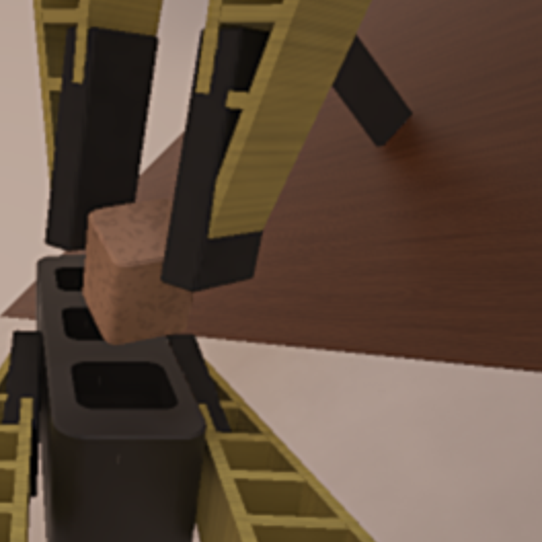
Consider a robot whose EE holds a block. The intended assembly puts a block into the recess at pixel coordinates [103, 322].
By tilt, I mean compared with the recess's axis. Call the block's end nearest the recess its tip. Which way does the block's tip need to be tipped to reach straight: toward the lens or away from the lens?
Toward the lens, by 21.2°.

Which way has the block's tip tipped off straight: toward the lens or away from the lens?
Away from the lens, by 21.2°.

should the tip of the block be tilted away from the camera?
no

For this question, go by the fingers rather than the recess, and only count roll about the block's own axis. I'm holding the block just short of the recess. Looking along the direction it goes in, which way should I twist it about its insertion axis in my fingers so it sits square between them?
Counterclockwise

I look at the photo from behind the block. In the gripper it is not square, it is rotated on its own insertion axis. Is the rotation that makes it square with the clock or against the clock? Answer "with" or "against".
against

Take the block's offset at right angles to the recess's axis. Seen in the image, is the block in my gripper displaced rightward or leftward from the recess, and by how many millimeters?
Rightward, 6.0 mm

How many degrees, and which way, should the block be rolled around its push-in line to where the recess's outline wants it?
13.9° clockwise.

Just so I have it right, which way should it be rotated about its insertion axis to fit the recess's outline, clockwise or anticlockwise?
Clockwise

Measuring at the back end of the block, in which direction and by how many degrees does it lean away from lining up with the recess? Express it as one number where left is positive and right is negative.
-2.5°

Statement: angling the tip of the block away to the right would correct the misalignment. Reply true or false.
true

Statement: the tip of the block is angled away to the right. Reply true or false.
false

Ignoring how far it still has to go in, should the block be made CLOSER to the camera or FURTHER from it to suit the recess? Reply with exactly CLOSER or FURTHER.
FURTHER
